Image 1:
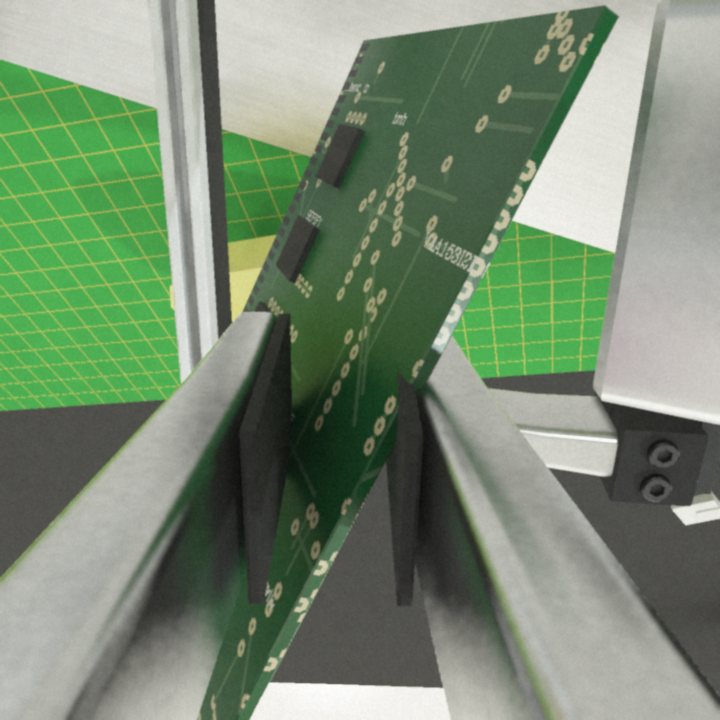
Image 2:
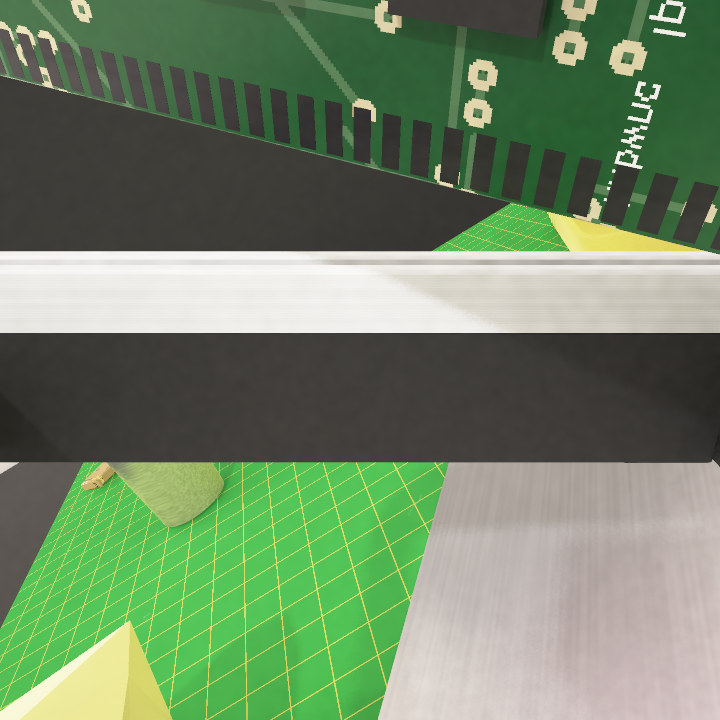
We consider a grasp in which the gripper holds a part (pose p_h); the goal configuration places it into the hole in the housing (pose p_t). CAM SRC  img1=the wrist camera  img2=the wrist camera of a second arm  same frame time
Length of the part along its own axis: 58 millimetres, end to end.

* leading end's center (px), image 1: [259, 283]
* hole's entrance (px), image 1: [181, 181]
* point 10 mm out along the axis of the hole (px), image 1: [166, 190]
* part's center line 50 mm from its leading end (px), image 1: [352, 419]
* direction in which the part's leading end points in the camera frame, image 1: [-0.31, -0.37, 0.88]
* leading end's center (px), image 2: [155, 109]
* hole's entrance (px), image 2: [346, 260]
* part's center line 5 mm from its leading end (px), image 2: [140, 39]
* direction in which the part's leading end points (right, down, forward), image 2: [0.00, 0.70, 0.71]
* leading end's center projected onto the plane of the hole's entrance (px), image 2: [183, 319]
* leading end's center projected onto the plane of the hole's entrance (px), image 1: [271, 258]

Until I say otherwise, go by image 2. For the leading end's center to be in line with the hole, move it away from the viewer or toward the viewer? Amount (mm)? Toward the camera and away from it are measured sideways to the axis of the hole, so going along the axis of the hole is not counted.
away, 14 mm

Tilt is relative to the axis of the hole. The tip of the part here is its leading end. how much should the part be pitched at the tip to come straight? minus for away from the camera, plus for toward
+18°

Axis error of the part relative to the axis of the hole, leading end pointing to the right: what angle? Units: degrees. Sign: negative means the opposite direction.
2

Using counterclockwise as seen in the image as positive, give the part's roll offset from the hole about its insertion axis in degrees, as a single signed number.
-26

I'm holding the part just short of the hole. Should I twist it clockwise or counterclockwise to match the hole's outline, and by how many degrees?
Counterclockwise, 26 degrees.

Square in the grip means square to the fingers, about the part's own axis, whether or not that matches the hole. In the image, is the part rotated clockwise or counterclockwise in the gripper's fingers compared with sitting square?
clockwise

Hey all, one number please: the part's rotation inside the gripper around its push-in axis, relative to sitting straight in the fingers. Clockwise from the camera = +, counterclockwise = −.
26°

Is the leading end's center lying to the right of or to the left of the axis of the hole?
left

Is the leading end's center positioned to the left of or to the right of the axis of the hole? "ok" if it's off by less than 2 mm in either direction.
left

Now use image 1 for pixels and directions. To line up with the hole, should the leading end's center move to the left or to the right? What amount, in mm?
left, 15 mm

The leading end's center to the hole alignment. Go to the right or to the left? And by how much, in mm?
left, 15 mm
